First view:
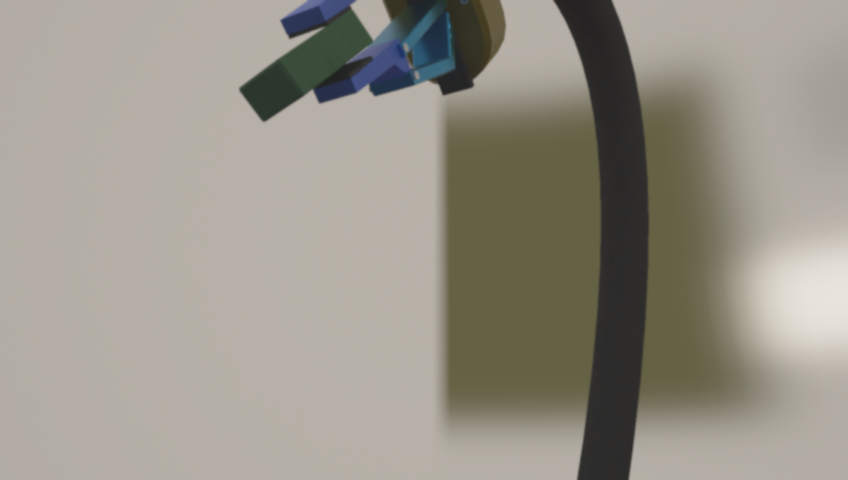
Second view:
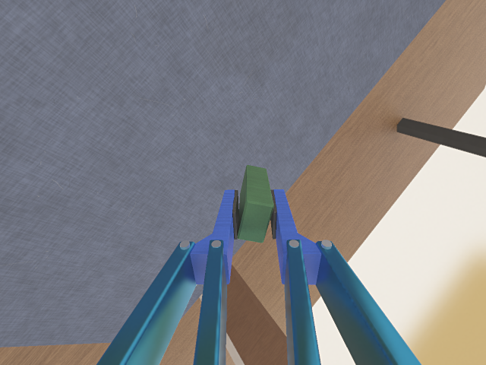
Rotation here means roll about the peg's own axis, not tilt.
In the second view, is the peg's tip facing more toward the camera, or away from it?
Away

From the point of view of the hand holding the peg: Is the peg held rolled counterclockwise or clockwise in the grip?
Clockwise

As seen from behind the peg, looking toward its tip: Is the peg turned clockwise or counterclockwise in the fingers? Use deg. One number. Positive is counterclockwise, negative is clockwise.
-13

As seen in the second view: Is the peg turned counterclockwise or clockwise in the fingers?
Clockwise

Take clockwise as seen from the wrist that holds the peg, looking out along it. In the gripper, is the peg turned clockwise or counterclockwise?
Clockwise
